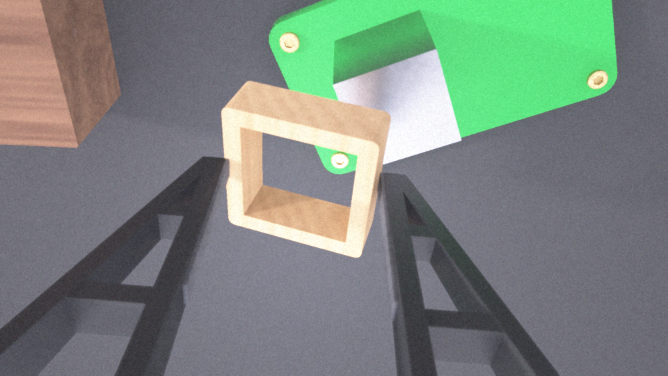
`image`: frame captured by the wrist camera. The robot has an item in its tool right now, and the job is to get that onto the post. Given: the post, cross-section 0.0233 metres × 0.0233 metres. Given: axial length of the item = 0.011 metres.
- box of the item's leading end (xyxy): [244, 78, 392, 224]
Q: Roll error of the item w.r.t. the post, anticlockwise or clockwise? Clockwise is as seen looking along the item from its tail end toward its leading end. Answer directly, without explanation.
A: clockwise
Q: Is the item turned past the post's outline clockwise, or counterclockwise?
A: clockwise
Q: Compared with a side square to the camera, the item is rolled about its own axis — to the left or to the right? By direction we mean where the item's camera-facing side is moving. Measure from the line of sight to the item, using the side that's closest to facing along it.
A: left
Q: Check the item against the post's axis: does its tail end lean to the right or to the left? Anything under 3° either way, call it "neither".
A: left
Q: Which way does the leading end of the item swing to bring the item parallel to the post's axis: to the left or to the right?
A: left
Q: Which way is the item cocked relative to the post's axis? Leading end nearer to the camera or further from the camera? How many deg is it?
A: nearer, 4.2°
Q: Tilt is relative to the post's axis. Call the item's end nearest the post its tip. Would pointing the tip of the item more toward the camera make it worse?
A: Yes
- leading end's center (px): (312, 156)
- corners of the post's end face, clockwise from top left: (332, 84), (436, 48), (461, 140), (366, 169)
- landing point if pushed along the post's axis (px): (314, 139)
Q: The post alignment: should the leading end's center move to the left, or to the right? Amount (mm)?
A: right, 20 mm
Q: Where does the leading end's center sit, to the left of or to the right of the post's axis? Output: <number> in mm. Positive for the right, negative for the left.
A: -20
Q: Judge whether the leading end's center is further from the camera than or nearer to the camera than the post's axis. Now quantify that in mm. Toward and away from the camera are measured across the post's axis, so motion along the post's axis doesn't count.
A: further, 6 mm
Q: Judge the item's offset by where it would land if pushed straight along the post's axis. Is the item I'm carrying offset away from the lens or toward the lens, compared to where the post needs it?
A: It's offset away from the lens.
